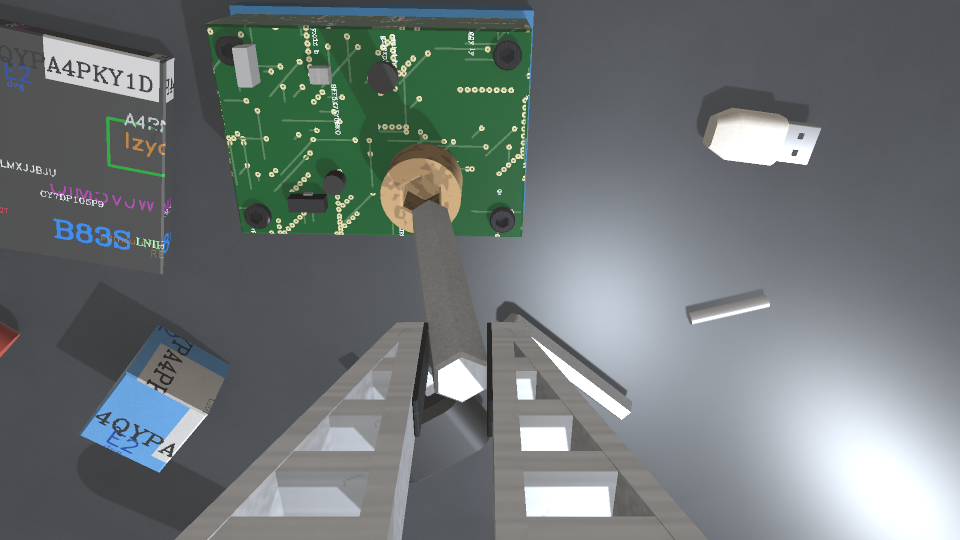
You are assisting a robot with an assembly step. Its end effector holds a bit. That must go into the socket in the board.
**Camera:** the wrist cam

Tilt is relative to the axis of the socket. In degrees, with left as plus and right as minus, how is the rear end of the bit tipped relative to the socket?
-8°
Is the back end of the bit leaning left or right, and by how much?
Right, 8°
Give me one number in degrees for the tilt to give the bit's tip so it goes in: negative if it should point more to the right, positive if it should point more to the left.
-8°
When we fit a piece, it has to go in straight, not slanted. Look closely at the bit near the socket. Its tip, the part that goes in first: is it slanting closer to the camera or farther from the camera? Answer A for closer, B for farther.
B
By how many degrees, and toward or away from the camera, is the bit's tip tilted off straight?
2 degrees, away from the camera.
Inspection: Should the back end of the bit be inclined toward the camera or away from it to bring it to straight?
The back end should be inclined 2° away from the camera.
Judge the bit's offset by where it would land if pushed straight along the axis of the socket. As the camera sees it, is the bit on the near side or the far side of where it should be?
the far side
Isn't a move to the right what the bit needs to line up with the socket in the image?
No
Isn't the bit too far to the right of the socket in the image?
Yes
